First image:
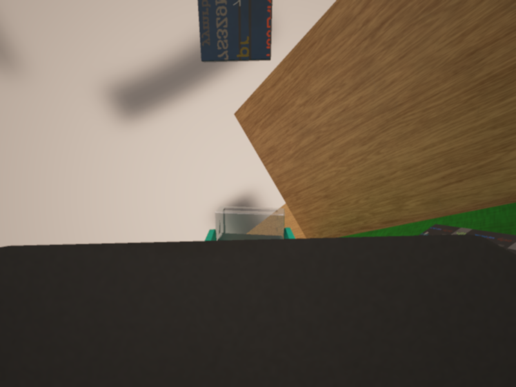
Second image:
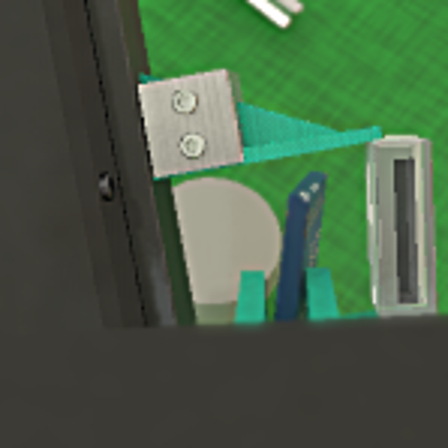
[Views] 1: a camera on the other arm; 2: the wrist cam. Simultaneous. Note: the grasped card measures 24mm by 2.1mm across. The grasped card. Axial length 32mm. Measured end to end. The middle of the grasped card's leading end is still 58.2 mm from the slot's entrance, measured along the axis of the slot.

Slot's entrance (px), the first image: [250, 209]
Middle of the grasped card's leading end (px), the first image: [235, 60]
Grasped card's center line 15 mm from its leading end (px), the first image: [234, 7]
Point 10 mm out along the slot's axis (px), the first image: [250, 189]
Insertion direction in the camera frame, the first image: [-0.01, 0.97, 0.24]
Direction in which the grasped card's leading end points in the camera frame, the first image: [-0.02, 0.94, 0.33]
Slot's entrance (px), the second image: [406, 231]
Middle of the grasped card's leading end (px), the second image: [307, 268]
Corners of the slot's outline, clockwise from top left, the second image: [393, 159], [414, 158], [419, 303], [398, 304]
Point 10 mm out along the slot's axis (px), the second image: [413, 238]
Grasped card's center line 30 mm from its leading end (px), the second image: [286, 318]
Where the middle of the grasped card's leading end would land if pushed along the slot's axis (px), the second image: [298, 221]
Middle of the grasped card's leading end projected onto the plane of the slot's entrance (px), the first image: [237, 223]

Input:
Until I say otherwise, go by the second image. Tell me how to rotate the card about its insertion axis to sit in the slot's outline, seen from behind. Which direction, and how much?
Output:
Counterclockwise, 9 degrees

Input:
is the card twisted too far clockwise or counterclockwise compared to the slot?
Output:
clockwise

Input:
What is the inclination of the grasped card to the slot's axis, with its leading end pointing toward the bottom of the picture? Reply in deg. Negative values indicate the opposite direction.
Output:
-1

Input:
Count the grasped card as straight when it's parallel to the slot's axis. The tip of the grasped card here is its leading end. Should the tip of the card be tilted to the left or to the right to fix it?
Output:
The tip should be tilted to the left.

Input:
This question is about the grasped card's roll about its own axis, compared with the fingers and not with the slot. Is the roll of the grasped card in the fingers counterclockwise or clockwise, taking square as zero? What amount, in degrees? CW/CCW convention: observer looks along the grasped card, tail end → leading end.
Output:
Clockwise, 9°
